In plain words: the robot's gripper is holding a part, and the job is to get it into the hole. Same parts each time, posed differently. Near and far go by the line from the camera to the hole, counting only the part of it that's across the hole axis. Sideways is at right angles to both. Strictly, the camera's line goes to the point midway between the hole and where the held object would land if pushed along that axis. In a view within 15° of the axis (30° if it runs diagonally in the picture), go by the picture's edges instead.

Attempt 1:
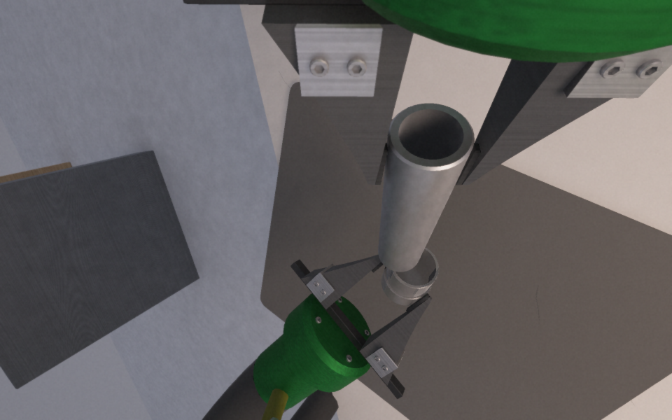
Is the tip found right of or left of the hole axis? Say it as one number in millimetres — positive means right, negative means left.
-12.5
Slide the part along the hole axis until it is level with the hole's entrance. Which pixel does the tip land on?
(397, 254)
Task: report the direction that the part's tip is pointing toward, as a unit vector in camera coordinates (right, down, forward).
[0.09, 0.43, 0.90]

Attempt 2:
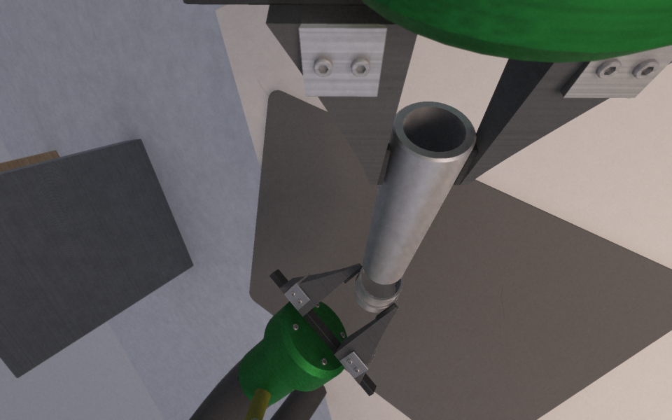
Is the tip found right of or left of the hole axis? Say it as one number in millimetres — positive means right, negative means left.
-2.6
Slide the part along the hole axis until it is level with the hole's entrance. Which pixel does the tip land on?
(378, 274)
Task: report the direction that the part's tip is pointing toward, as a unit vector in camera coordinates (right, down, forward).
[-0.01, 0.52, 0.86]

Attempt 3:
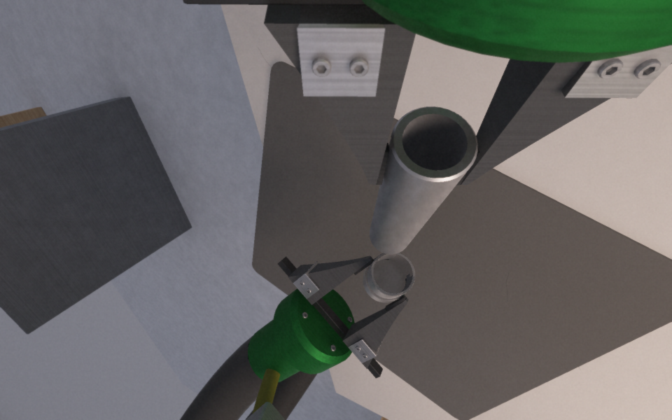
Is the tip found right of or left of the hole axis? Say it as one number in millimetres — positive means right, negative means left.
-4.4
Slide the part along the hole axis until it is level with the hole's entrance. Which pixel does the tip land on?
(384, 241)
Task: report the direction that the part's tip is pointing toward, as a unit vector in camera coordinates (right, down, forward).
[0.04, 0.32, 0.95]

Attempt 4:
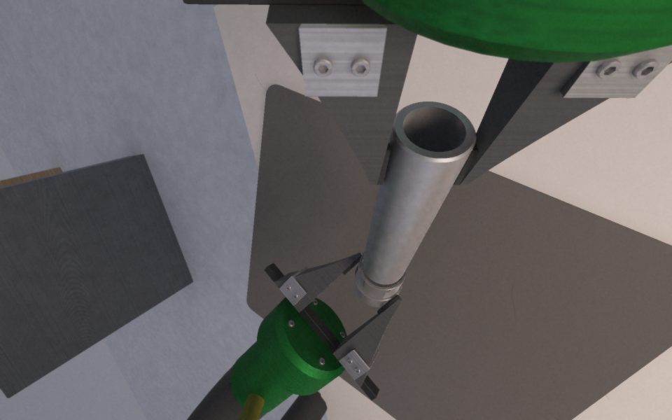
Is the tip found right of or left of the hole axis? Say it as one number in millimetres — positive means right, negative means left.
0.0
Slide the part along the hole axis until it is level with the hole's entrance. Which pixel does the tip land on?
(382, 266)
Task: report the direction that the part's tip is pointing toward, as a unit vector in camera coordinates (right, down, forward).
[-0.01, 0.52, 0.86]

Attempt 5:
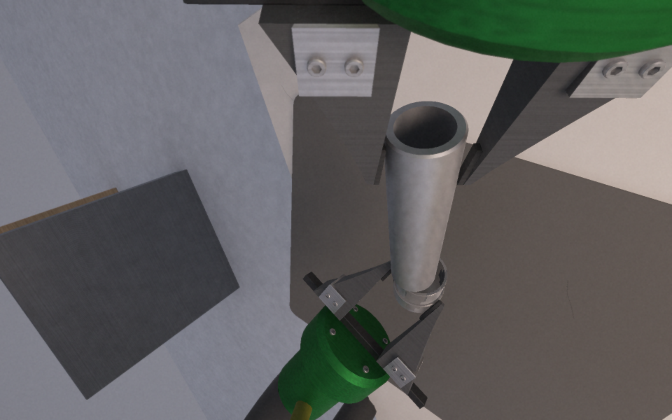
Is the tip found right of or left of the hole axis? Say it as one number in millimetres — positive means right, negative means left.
-5.2
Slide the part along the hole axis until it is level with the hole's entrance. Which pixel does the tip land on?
(412, 271)
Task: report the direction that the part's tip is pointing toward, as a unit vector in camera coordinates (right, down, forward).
[0.17, 0.55, 0.82]

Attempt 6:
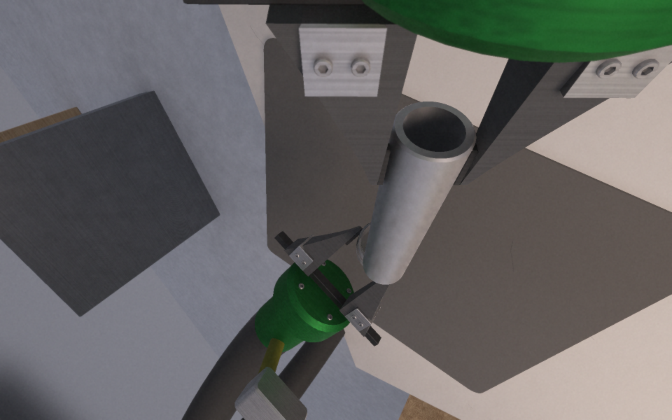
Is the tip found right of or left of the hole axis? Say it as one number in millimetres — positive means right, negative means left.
+0.3
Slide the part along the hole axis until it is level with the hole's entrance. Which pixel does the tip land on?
(382, 266)
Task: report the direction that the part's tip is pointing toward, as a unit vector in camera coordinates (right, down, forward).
[-0.01, 0.52, 0.86]

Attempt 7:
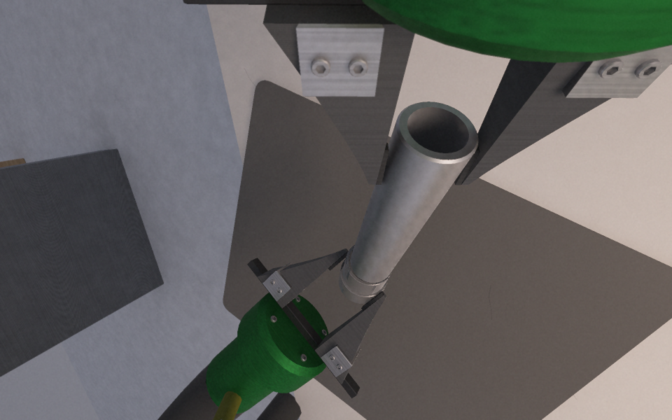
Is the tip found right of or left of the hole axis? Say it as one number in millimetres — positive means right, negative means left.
+1.1
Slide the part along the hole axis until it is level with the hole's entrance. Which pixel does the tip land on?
(370, 264)
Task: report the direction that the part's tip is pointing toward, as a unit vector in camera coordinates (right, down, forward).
[-0.08, 0.50, 0.86]

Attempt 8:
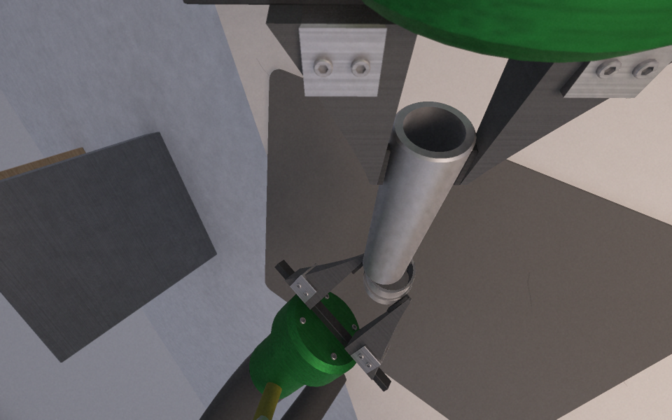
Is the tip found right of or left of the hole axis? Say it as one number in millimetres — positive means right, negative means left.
-5.2
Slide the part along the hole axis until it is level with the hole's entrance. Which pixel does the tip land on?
(383, 264)
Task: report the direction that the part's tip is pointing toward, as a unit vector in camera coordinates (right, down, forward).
[-0.01, 0.52, 0.86]
